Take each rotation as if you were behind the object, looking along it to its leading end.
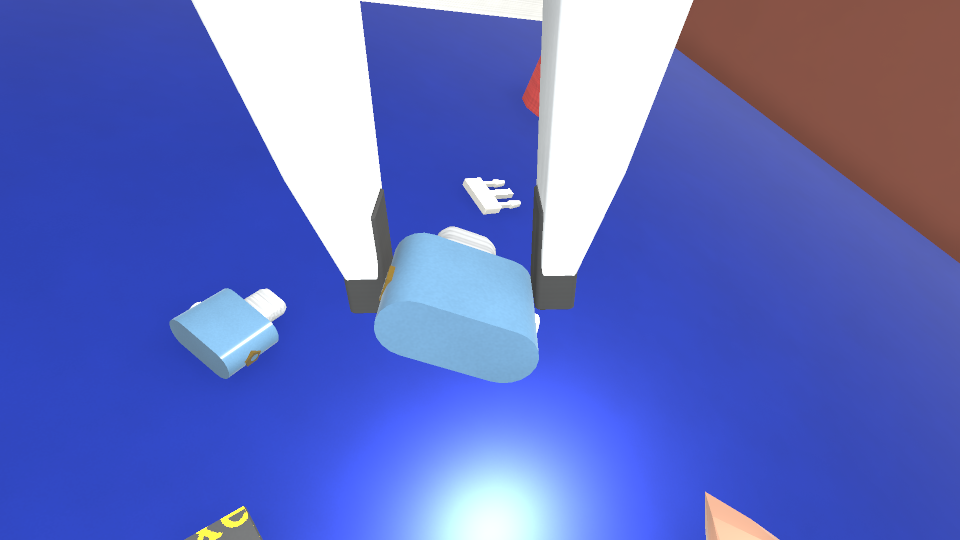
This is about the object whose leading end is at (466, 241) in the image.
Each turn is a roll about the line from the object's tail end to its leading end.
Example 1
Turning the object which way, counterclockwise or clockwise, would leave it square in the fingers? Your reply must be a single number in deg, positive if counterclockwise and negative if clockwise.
22.0
